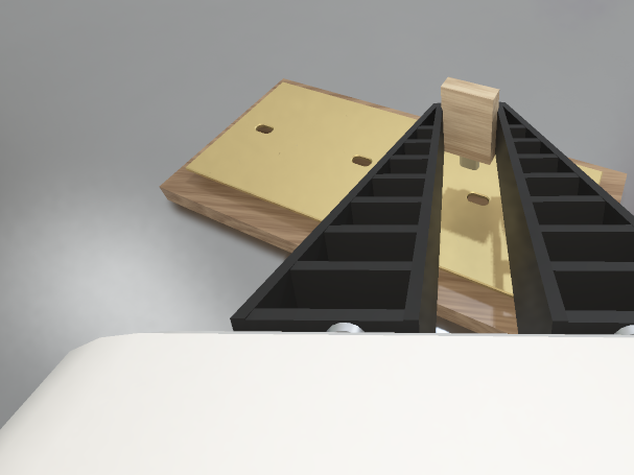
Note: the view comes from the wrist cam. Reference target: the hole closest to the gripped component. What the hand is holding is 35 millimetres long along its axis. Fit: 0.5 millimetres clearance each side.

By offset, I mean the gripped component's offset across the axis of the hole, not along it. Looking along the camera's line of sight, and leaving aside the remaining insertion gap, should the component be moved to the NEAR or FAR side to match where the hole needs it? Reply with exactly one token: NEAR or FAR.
NEAR
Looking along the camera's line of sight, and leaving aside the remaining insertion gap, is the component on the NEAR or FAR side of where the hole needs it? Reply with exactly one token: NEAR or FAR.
FAR
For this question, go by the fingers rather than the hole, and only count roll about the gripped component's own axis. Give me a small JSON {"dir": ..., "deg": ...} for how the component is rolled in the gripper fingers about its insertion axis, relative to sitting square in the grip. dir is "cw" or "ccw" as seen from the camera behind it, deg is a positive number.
{"dir": "cw", "deg": 23}
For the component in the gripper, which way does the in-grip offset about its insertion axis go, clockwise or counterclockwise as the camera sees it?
clockwise
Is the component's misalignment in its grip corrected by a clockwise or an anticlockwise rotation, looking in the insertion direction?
Anticlockwise
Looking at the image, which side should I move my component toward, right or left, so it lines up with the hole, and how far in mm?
Right, 3.2 mm
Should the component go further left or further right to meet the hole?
right
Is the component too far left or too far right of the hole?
left
